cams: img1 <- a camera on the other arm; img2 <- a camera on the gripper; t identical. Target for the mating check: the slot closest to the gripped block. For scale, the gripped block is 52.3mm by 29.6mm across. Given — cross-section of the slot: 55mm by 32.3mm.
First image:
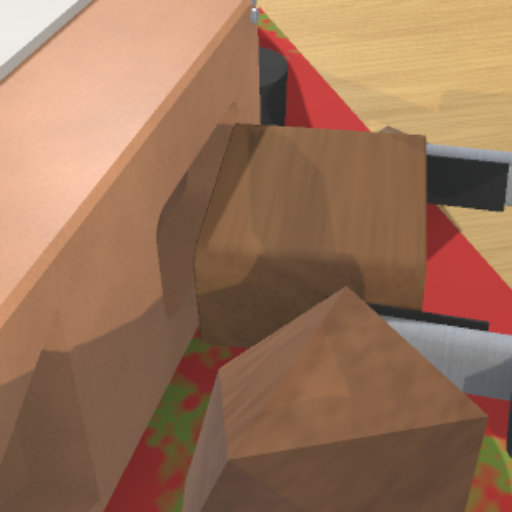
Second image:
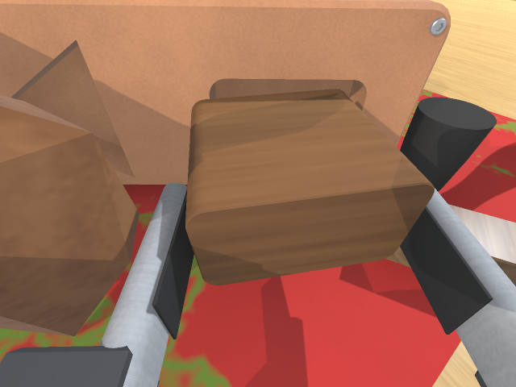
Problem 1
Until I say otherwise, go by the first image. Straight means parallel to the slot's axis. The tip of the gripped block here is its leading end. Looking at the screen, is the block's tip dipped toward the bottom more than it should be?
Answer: Yes
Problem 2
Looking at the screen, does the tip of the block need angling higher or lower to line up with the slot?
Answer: Higher
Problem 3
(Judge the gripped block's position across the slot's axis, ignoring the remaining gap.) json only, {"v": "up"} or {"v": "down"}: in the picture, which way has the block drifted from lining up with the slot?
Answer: {"v": "down"}
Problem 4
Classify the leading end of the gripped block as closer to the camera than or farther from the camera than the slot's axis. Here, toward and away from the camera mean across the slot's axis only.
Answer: closer
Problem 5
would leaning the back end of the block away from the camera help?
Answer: no
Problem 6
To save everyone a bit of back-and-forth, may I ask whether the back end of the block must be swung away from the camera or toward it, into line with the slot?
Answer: Toward
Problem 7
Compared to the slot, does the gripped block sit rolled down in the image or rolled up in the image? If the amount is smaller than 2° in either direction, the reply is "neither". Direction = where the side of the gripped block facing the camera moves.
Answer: neither
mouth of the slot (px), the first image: (204, 205)
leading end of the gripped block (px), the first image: (220, 227)
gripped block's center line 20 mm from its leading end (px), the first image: (303, 233)
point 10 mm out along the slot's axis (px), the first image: (243, 212)
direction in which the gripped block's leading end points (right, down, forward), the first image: [-0.99, -0.07, 0.11]
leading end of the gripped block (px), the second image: (270, 133)
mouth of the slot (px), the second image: (285, 123)
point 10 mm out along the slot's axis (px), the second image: (288, 137)
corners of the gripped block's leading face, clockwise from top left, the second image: (188, 100), (348, 87), (331, 159), (204, 173)
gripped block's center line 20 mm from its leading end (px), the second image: (282, 168)
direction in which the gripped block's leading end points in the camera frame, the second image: [-0.16, -0.69, 0.71]
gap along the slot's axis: 6.1 mm
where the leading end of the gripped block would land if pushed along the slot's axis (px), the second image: (269, 125)
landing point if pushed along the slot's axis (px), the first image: (195, 223)
